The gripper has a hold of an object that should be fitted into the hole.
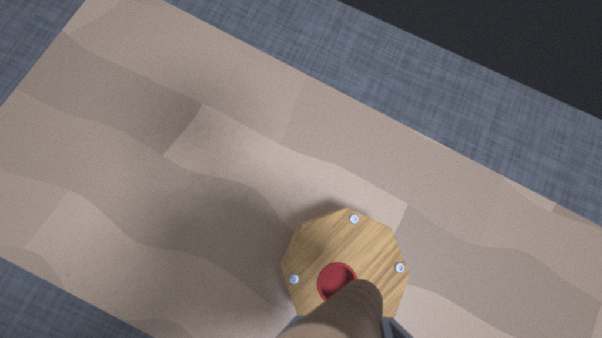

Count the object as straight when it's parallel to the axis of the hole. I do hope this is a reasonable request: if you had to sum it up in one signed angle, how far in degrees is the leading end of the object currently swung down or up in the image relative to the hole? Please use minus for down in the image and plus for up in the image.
-6°
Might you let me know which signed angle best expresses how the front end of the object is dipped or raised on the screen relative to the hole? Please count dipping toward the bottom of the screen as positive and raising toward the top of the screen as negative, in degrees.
+6°
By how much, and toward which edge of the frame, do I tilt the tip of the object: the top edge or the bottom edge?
6° toward the top edge
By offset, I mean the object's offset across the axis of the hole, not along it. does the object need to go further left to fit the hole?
no
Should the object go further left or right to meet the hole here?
right
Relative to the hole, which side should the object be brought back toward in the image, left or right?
Right
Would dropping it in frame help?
Yes
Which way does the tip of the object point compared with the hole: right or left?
Right
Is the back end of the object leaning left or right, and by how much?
Left, 20°
